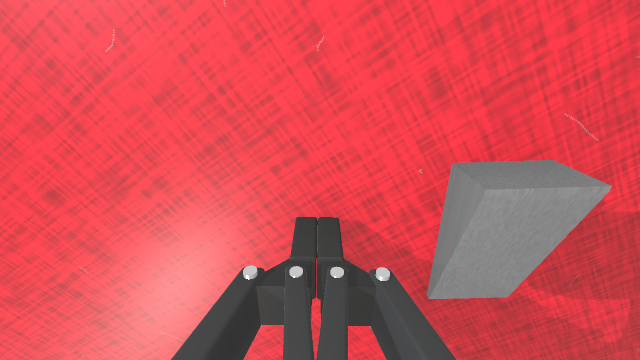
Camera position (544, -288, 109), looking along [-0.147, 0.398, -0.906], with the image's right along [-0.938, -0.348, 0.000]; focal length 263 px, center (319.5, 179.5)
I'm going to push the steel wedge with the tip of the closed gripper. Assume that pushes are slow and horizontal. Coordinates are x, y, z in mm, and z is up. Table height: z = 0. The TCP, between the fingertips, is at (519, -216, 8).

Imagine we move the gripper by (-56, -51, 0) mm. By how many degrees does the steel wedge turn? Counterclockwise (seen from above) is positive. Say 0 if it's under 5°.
-24
